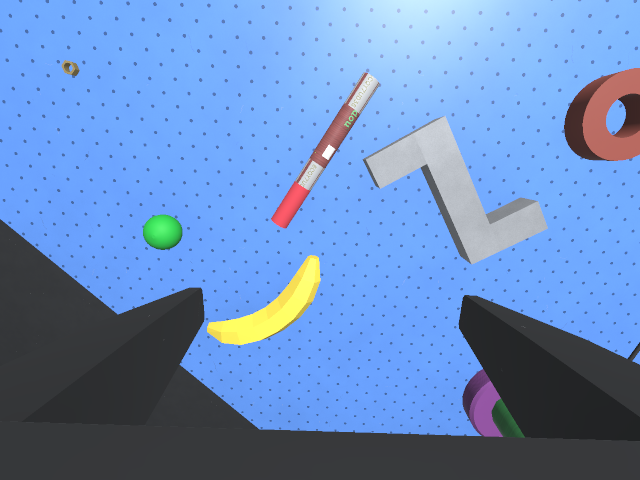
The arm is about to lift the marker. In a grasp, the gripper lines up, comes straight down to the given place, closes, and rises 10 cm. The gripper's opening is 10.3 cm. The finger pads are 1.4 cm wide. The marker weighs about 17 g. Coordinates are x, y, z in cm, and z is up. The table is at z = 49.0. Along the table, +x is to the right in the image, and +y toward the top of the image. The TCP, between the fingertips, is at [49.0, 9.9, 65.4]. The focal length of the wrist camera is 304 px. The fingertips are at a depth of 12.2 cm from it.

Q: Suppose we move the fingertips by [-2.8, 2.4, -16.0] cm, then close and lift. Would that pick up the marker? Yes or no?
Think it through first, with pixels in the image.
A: Open fingertips: [238, 194] and [354, 197]
Their height above the table: 0.4 cm
Way in: clear.
The fingers overlap it by 1.2 cm from their tips.
Width at the pads: 2.8 cm
Once gripped, the pads press on it head-on.
Weight: about 17 g
Center of mass: [321, 156], 4.0 cm horizontally from the middle of where it's gripped
The pads can hold that.
Answer: Yes

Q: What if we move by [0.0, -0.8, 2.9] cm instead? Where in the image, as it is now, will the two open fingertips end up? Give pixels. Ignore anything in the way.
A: [172, 370] and [498, 380]

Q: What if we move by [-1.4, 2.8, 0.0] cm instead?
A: [158, 235] and [431, 243]

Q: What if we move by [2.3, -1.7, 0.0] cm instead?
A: [263, 341] and [511, 348]

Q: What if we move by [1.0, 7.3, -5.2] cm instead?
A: [248, 122] and [454, 127]
